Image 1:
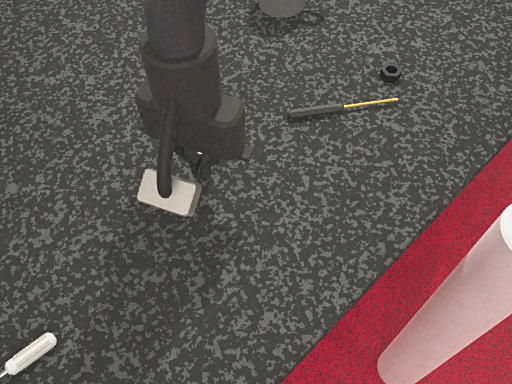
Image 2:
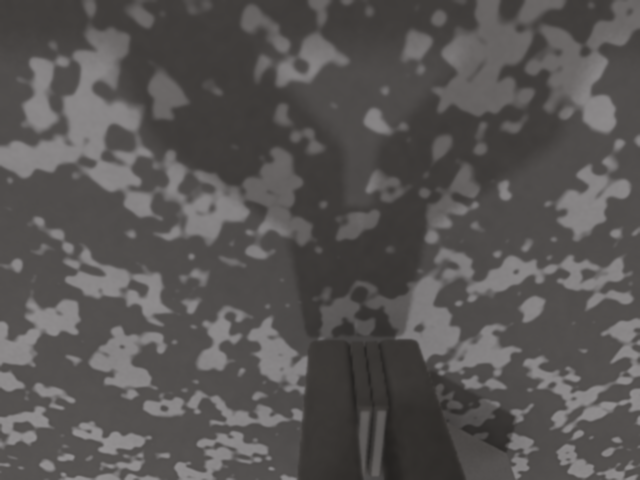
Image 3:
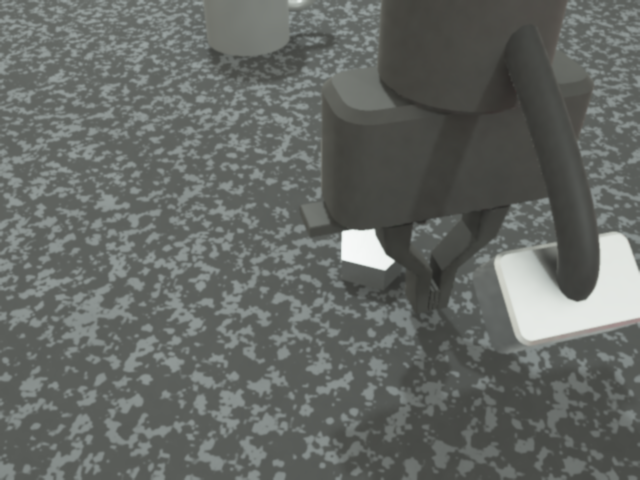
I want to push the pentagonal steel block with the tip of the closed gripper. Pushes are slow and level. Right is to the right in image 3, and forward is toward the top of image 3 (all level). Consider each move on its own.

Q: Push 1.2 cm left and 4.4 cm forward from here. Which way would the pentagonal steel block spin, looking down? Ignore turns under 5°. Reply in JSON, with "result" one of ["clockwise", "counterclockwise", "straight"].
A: {"result": "counterclockwise"}

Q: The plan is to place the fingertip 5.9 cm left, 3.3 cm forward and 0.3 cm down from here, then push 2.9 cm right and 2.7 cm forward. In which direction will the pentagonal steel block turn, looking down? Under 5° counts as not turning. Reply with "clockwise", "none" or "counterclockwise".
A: clockwise

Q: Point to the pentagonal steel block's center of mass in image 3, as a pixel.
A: (371, 255)
